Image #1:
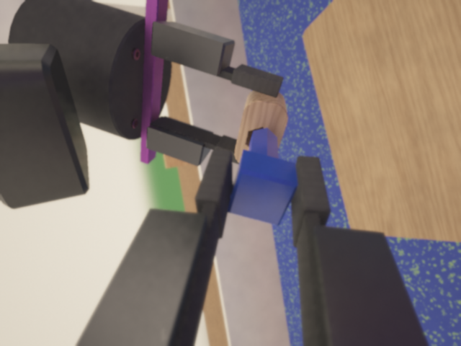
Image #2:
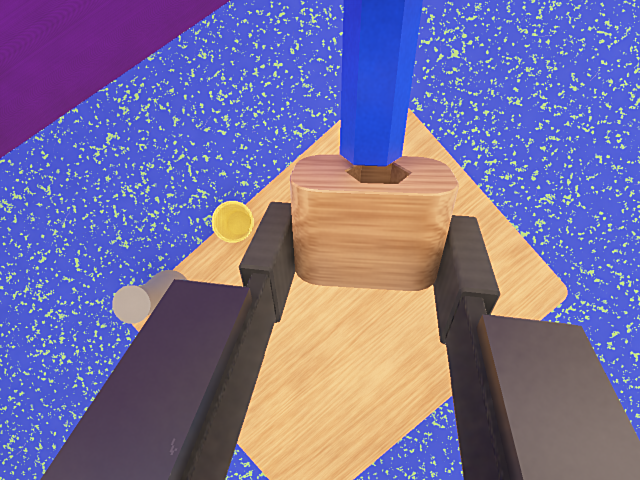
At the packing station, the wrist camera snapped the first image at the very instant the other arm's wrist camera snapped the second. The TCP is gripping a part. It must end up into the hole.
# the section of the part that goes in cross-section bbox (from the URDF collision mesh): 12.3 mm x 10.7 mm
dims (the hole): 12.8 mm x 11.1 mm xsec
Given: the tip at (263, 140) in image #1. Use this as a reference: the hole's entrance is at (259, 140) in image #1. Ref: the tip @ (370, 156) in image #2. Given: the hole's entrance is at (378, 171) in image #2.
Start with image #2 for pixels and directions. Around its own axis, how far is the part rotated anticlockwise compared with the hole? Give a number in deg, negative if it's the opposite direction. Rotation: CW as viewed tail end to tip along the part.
-2.2
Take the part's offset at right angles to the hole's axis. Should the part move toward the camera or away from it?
toward
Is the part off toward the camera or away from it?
away
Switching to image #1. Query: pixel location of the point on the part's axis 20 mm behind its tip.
(262, 162)
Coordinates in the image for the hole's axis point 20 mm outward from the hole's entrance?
(257, 162)
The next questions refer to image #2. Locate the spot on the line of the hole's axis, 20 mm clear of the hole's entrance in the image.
(388, 57)
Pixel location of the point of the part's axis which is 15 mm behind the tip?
(376, 73)
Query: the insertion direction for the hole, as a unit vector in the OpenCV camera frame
[0.01, 0.82, 0.57]
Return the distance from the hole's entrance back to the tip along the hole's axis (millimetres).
2.5
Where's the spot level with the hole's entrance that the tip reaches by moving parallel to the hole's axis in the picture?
(369, 168)
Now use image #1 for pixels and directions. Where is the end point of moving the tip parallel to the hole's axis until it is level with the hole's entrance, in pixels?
(263, 137)
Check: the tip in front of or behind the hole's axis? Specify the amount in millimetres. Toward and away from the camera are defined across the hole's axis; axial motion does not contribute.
1.4 mm in front
